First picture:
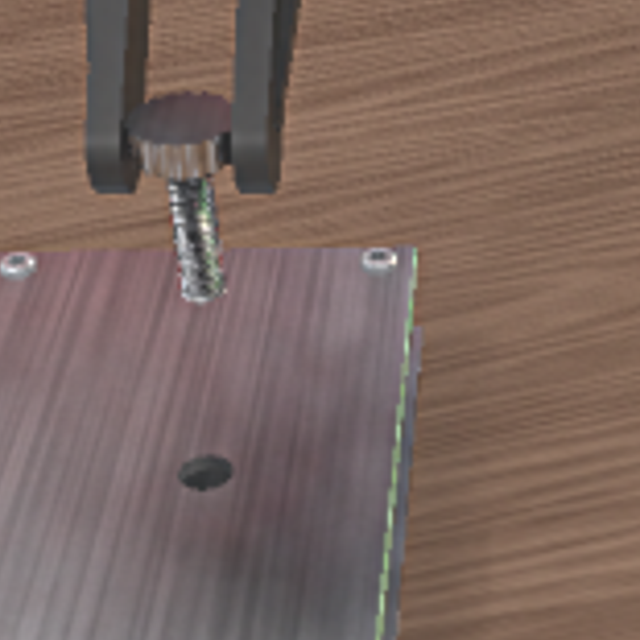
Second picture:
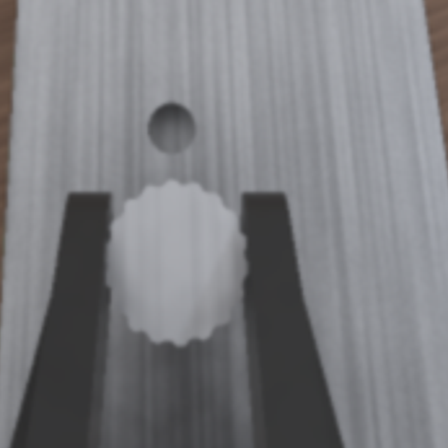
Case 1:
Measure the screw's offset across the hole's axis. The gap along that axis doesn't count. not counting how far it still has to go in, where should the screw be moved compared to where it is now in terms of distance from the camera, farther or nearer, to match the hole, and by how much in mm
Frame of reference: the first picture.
nearer, 15 mm
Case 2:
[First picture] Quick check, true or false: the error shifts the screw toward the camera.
False
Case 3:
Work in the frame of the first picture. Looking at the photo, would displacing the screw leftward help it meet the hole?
Yes
